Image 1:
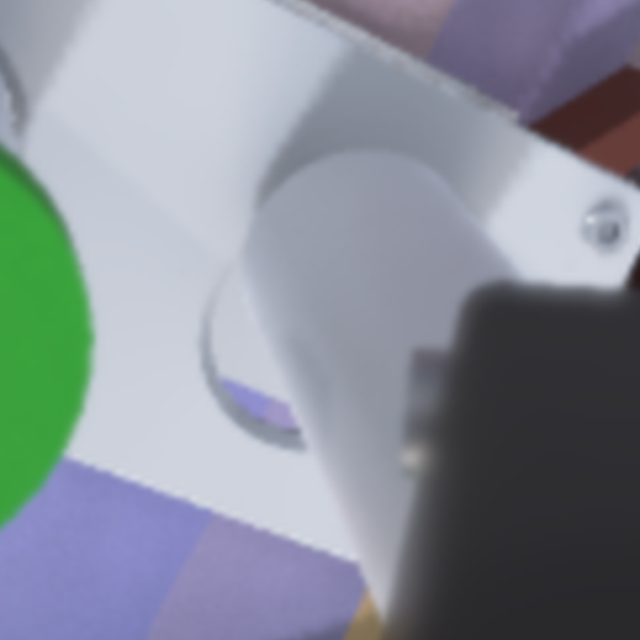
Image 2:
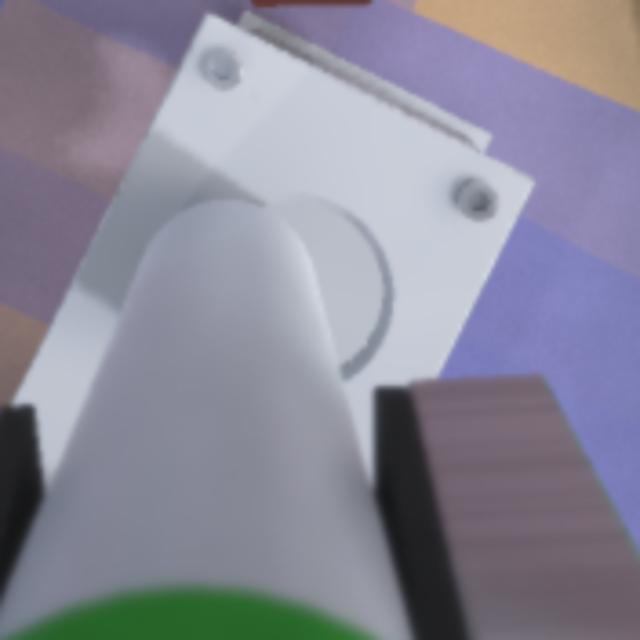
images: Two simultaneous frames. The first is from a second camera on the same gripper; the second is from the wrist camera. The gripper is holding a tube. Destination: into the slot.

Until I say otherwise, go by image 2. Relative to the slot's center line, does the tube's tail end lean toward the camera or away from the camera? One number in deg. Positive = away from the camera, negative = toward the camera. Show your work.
Leading end at (226, 287)
50 mm back along its center line: (215, 451)
If it were straight, that would be at (146, 456)
The difference has a component of 28.8 px toward the camera
At about 12.56 px/mm, that's 28.8 / 12.56 = 2.3 mm
Its tail end leans asin(2.3 / 50) = 3° that way, so its leading end points away from the camera
Final answer: -3

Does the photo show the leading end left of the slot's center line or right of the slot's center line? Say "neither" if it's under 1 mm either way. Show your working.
Leading end at (226, 287), slot at (293, 293)
Gap along the axis ≈ 2.8 mm
Pushed straight in, it lands at (229, 281)
Its miss has a component of 64.8 px left
Scale that way ≈ 7.75 px/mm
Offset = 64.8 / 7.75 = 8.4 mm
Final answer: left

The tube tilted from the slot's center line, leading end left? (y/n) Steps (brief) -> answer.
Leading end at (226, 287)
50 mm back along its center line: (215, 451)
If it were straight, that would be at (146, 456)
The difference has a component of 64.1 px right
At about 12.51 px/mm, that's 64.1 / 12.51 = 5.1 mm
Its tail end leans asin(5.1 / 50) = 6° that way, so its leading end points left
Final answer: yes
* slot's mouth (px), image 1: (330, 329)
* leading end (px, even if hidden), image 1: (354, 255)
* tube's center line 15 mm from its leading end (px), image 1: (396, 322)
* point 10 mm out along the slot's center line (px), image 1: (355, 365)
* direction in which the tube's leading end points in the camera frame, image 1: [-0.36, -0.27, 0.89]
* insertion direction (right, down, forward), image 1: [-0.36, -0.16, 0.92]
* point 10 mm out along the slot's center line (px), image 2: (288, 316)
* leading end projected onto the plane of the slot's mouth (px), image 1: (347, 246)
